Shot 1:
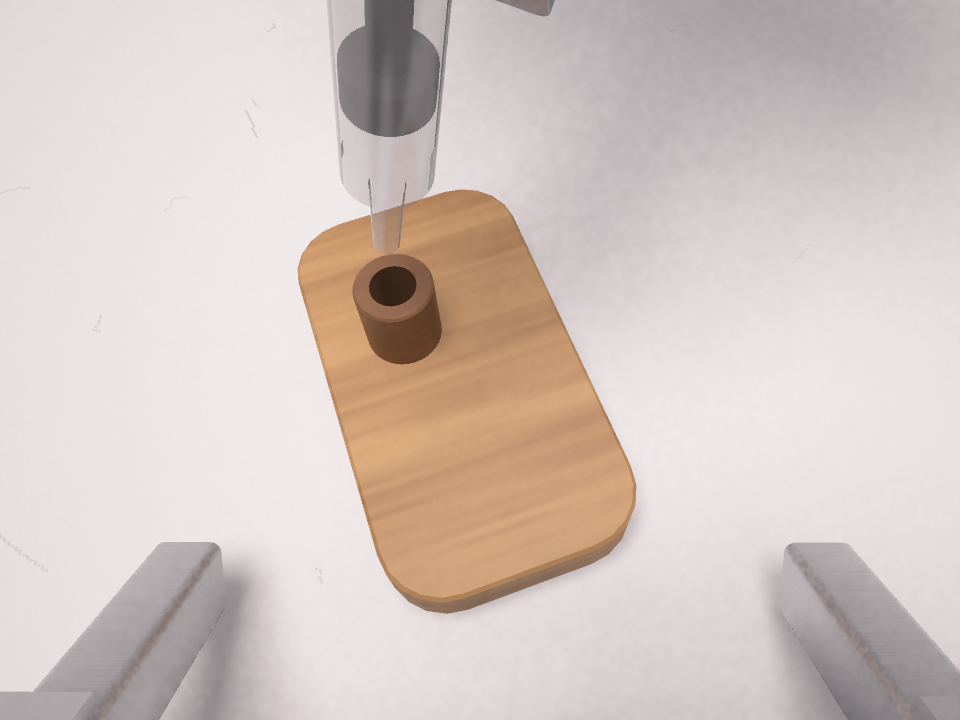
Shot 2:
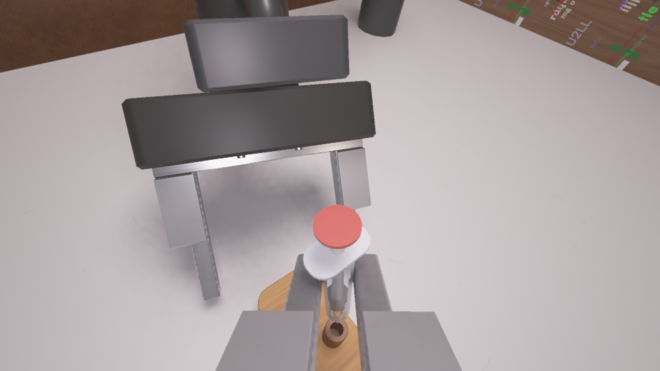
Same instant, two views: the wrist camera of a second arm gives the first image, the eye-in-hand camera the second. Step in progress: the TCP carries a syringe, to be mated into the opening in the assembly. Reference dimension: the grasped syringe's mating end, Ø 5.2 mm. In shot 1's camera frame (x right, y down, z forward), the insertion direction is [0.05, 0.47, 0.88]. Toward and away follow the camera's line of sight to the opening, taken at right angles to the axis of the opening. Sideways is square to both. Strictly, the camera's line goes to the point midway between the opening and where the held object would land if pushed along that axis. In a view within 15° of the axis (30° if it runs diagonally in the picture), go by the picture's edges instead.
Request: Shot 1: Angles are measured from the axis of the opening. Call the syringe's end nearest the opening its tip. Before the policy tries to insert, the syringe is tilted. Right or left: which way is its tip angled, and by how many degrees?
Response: Left, 8 degrees
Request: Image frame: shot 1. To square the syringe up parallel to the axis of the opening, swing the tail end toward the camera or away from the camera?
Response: away
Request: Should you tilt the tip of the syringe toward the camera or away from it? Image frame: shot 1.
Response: toward
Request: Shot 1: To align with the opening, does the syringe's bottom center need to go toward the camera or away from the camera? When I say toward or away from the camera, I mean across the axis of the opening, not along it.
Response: away
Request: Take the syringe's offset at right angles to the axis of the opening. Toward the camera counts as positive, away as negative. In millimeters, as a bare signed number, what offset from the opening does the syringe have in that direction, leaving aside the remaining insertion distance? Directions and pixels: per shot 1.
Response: 2.2
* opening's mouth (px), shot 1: (392, 285)
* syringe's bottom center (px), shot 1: (386, 242)
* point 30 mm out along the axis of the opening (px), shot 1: (360, 165)
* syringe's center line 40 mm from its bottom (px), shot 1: (388, 38)
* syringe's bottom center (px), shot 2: (337, 319)
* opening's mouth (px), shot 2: (336, 329)
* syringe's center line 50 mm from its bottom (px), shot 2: (337, 283)
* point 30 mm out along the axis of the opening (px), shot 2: (346, 313)
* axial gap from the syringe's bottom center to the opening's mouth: 14.8 mm
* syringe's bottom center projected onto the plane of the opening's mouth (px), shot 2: (333, 326)
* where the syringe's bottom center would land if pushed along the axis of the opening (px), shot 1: (400, 295)
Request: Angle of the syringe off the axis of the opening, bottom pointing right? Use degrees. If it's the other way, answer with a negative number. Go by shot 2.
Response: 8
